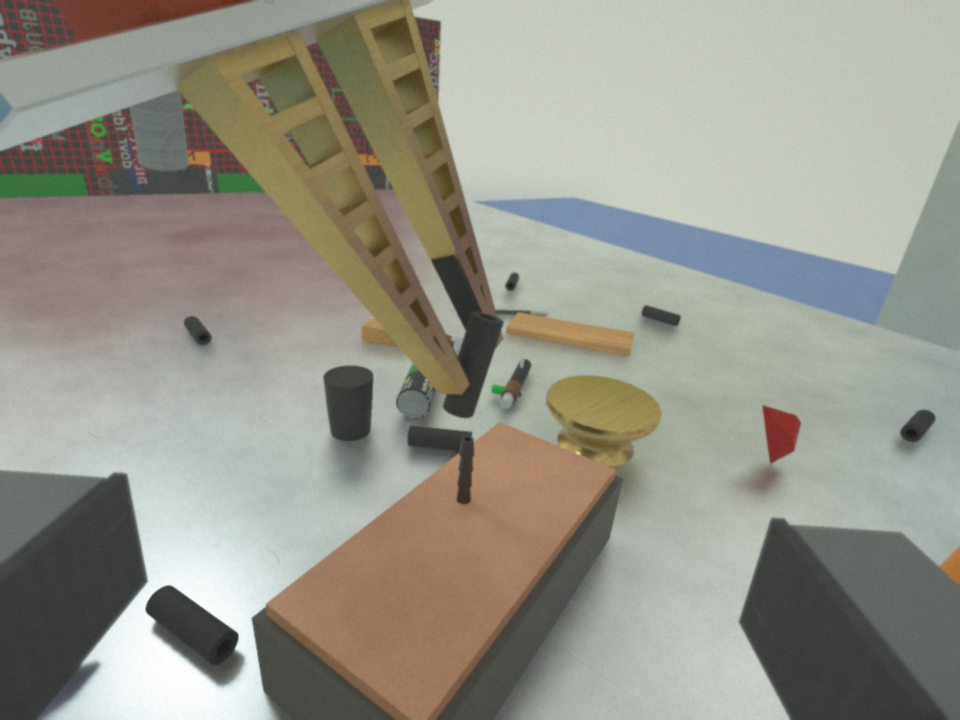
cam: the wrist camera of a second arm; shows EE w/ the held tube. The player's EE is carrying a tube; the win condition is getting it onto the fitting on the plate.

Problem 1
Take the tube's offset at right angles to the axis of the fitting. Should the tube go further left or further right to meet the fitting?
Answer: right

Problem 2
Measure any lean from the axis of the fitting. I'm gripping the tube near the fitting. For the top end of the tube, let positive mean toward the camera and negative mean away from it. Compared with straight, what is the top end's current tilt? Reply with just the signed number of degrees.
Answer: -8

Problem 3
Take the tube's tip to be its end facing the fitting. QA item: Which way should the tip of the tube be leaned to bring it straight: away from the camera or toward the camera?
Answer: The tip should be leaned 8° away from the camera.

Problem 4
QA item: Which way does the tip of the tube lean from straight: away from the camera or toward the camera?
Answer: The tip leans 8° toward the camera.

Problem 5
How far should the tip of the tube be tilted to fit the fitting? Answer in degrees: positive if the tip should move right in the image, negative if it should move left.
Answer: +13°

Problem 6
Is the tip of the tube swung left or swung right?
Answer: It's swung left.

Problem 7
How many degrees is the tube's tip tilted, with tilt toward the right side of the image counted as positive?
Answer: -13°
